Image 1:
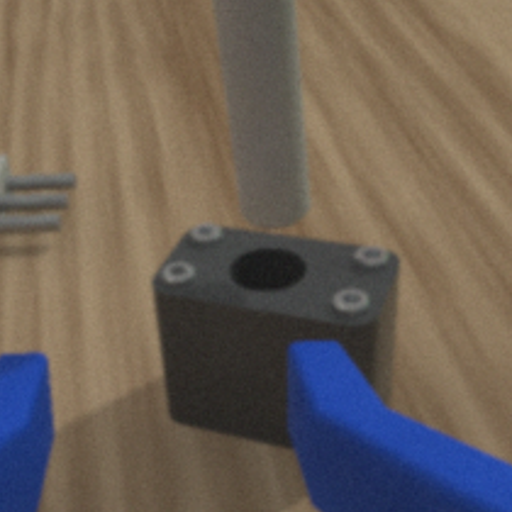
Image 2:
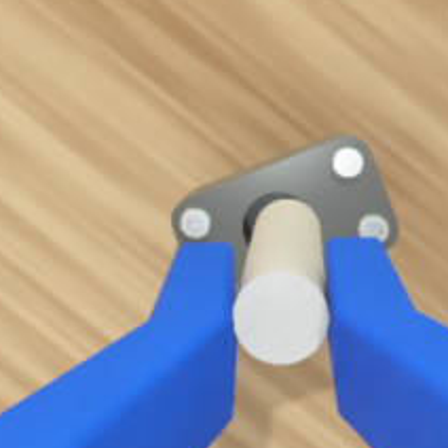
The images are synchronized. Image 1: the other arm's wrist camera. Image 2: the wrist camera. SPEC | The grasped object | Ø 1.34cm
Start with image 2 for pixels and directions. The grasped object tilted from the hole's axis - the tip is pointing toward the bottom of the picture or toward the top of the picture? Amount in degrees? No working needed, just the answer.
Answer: up, 4°

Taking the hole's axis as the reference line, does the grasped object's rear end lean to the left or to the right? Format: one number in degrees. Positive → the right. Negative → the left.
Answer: -2

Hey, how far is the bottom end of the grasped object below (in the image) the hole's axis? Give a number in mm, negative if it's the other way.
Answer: -0.8

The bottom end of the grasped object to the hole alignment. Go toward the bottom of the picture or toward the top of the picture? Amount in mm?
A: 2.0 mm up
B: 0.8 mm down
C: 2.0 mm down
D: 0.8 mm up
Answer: B
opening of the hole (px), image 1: (267, 269)
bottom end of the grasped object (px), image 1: (275, 211)
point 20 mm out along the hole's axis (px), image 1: (264, 181)
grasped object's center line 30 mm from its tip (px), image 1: (260, 64)
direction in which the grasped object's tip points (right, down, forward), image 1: [0.17, 0.76, 0.63]
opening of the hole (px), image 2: (278, 227)
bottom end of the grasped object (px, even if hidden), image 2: (287, 231)
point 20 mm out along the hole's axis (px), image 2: (278, 238)
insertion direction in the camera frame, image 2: [0.02, -0.12, 0.99]
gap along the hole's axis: 13.8 mm
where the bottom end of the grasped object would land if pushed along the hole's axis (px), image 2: (286, 223)
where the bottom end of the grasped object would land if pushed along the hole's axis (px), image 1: (277, 270)

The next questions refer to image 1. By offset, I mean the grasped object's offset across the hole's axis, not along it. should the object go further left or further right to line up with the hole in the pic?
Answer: further left
